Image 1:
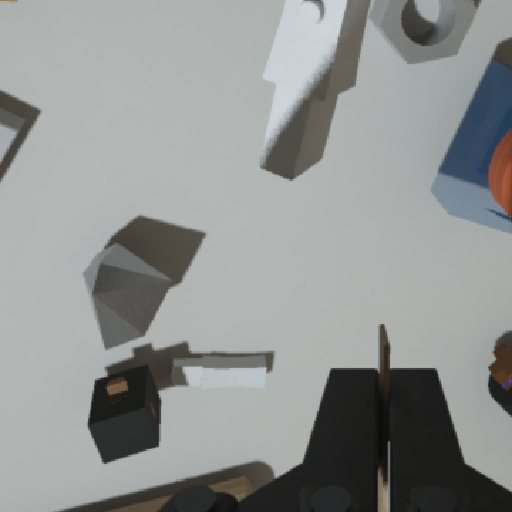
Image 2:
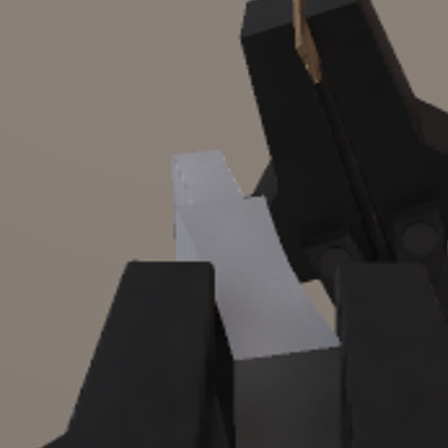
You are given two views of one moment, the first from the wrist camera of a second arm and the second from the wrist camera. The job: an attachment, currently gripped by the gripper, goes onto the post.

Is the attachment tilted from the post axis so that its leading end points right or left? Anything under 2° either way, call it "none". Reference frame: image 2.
Left

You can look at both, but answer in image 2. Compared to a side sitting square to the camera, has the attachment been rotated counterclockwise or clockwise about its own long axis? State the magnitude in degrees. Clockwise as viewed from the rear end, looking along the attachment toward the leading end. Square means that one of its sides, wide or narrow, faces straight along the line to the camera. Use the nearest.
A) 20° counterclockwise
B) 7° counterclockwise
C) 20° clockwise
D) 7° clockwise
C

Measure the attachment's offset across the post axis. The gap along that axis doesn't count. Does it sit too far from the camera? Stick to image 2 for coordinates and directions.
Yes.

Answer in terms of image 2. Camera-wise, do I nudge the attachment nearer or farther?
nearer

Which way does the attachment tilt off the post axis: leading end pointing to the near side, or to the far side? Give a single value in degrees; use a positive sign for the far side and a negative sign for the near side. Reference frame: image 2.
3

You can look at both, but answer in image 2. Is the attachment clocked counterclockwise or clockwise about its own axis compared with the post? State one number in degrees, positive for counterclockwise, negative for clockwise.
-27

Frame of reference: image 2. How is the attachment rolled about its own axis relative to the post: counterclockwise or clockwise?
Clockwise
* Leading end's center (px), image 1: (290, 163)
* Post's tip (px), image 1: (384, 333)
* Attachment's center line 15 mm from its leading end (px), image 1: (315, 61)
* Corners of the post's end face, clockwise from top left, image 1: (379, 323), (384, 323), (390, 344), (384, 345)
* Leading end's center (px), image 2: (197, 194)
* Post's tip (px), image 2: (308, 65)
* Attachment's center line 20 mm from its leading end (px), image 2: (238, 292)
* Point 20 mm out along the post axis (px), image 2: (313, 138)
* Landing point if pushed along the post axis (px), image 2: (208, 90)
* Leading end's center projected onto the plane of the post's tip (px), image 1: (296, 329)

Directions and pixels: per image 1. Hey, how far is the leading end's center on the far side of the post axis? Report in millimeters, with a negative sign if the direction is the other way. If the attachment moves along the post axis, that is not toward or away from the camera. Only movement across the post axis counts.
1.7

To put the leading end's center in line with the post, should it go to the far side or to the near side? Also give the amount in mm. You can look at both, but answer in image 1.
1.7 mm to the near side
